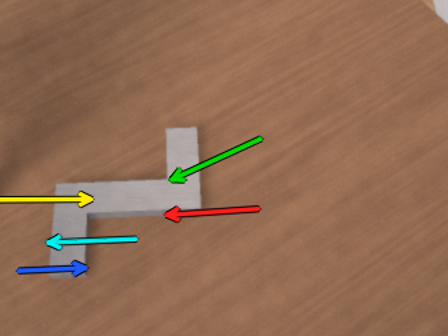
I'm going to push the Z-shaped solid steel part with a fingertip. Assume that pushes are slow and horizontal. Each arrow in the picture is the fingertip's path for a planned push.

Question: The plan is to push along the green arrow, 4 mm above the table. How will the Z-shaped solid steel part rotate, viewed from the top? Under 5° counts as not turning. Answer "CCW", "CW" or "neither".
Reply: neither
